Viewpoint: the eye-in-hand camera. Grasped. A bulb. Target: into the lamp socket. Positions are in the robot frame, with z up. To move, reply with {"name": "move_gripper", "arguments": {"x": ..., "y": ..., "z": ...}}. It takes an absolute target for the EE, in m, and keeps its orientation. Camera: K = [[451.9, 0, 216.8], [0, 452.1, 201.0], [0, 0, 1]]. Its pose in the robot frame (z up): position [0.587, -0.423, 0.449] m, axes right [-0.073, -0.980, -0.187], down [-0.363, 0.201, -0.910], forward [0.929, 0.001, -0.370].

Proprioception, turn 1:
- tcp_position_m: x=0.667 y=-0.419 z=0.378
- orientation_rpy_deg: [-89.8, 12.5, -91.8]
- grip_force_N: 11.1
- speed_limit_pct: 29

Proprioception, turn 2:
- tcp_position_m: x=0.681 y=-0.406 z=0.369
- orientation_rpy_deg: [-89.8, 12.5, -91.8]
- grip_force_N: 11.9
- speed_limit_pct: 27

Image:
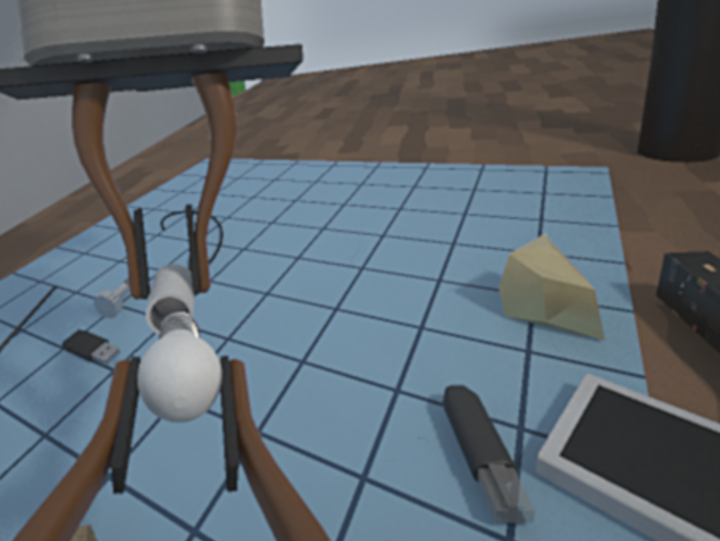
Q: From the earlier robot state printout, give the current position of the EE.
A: x=0.681 y=-0.406 z=0.369
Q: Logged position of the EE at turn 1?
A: x=0.667 y=-0.419 z=0.378
